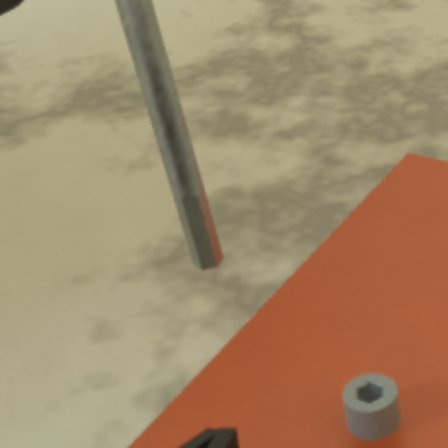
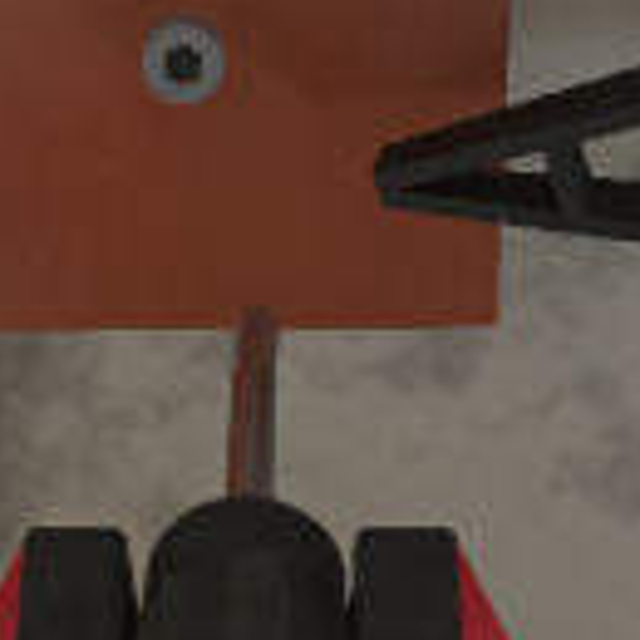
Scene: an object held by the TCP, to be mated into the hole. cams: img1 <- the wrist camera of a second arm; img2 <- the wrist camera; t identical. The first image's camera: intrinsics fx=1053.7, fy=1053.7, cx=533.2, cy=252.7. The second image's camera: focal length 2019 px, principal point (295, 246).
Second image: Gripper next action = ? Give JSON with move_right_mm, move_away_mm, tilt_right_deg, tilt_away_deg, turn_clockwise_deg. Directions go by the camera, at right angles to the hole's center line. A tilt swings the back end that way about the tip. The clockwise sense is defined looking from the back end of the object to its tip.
{"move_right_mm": -7.4, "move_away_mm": -15.1, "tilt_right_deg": 1, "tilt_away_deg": -4, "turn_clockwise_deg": -18}
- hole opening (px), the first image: (369, 392)
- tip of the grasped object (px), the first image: (209, 263)
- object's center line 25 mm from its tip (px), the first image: (152, 66)
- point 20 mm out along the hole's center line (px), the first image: (353, 270)
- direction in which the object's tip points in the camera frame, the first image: [0.06, 0.82, 0.57]
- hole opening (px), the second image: (183, 65)
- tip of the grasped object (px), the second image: (256, 323)
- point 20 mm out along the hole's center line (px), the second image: (174, 133)
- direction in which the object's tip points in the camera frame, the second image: [0.00, -0.41, 0.91]
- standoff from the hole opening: 21 mm
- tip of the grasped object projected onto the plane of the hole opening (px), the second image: (256, 232)
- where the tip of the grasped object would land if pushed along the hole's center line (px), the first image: (239, 392)

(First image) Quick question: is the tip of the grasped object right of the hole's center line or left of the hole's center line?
left

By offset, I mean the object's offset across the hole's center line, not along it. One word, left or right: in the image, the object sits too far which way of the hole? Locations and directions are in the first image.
left
